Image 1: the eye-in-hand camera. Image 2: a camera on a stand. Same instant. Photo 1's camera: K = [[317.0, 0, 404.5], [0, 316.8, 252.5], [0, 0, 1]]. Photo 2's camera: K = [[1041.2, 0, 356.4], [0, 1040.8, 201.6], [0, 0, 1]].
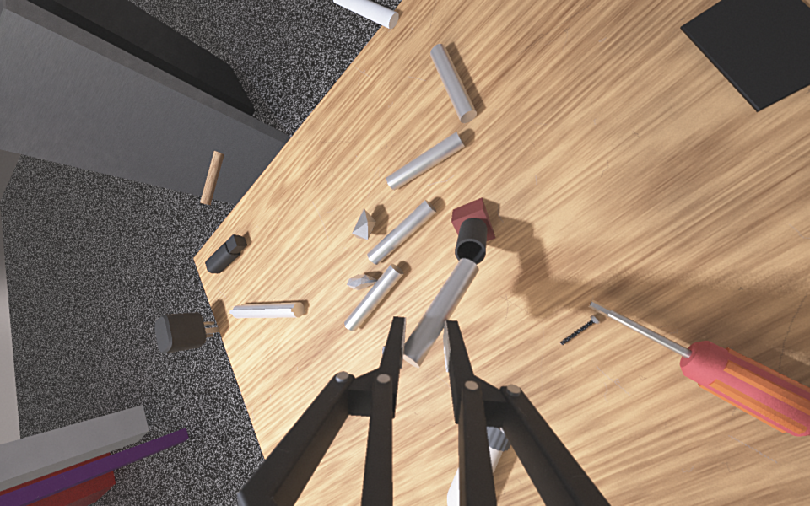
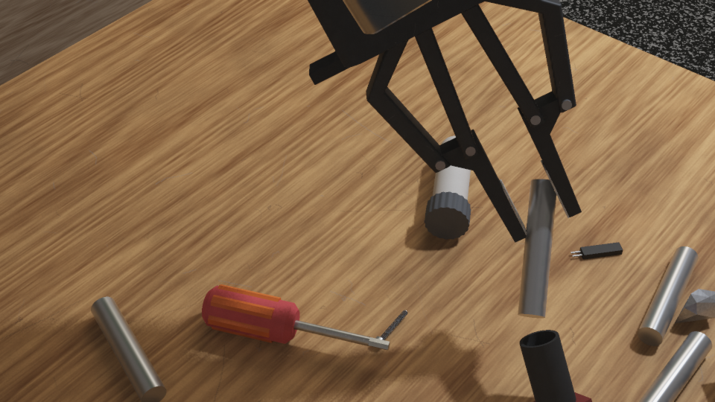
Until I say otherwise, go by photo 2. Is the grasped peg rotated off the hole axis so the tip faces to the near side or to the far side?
Near side
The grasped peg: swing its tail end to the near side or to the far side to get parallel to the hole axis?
Near side
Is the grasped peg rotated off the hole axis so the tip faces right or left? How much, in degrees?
Left, 20 degrees
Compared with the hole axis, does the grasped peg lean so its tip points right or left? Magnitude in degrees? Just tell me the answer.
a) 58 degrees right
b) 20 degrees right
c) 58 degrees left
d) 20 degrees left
d
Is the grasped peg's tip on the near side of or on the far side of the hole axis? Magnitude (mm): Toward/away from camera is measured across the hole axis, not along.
Far side, 3.3 mm
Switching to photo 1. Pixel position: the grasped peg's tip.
[469, 265]
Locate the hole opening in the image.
[470, 252]
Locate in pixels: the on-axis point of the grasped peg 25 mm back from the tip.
[447, 299]
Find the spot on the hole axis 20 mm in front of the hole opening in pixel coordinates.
[467, 269]
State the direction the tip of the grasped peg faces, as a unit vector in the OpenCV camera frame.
[0.55, -0.72, 0.42]
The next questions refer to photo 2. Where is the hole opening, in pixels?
[539, 338]
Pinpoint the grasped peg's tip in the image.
[531, 316]
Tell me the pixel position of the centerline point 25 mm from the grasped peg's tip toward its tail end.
[536, 263]
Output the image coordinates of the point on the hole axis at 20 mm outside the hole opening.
[528, 299]
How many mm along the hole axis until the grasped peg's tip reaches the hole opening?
10.4 mm
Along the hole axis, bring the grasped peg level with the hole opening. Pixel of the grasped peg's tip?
[537, 336]
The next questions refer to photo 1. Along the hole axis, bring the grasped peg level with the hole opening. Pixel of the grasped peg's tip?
[470, 257]
